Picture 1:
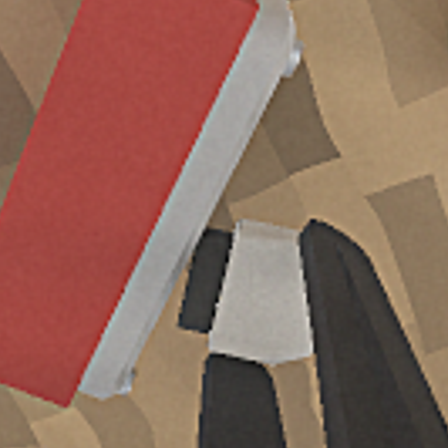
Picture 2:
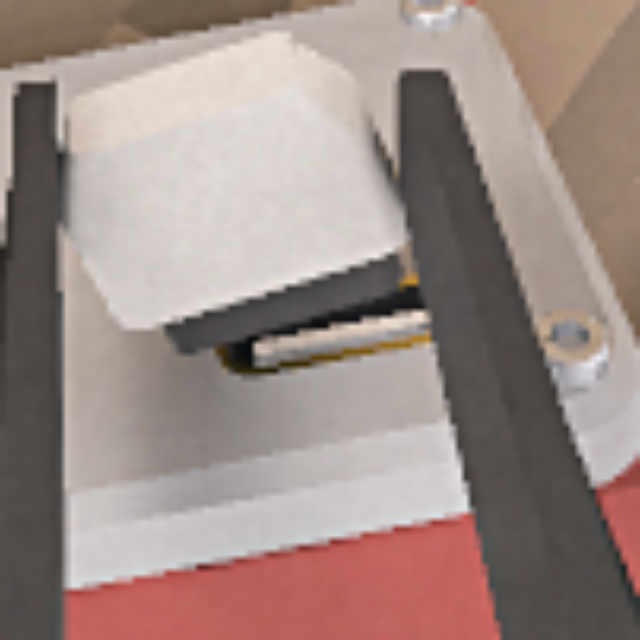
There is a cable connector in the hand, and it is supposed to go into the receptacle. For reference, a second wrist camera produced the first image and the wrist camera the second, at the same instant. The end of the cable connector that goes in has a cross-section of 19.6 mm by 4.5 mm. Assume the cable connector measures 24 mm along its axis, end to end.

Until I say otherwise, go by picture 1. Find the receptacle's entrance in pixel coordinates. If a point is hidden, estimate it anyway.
[158, 290]
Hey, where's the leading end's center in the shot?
[187, 277]
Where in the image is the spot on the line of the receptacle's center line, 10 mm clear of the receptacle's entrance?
[211, 310]
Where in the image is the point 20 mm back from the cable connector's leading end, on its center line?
[300, 302]
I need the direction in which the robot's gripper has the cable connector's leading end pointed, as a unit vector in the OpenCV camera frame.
[-0.97, -0.22, 0.04]
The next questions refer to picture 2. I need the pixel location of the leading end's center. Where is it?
[285, 302]
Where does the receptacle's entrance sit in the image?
[350, 323]
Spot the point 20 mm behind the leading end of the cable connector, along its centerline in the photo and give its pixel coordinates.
[197, 130]
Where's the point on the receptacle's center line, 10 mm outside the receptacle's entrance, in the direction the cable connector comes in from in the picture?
[333, 224]
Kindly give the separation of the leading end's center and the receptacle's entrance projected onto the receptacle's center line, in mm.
3 mm
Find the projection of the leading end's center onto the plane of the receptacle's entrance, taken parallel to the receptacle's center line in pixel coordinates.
[291, 335]
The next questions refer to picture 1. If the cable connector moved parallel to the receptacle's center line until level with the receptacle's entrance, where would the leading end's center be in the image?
[169, 270]
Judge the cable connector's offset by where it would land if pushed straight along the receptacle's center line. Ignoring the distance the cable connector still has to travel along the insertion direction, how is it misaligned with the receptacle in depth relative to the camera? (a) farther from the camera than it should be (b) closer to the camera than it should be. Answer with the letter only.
b
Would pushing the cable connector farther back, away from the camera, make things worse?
No
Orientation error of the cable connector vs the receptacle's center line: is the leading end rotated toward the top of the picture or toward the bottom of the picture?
down
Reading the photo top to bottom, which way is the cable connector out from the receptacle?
Toward the top
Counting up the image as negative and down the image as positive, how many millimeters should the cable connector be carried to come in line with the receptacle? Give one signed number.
+4 mm
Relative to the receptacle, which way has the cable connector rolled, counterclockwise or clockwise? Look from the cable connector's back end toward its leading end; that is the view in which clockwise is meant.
clockwise
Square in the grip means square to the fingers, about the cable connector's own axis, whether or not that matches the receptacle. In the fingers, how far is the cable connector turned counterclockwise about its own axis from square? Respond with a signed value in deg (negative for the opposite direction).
2
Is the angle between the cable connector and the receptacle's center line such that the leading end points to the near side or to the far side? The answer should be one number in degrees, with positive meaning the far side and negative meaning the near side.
11
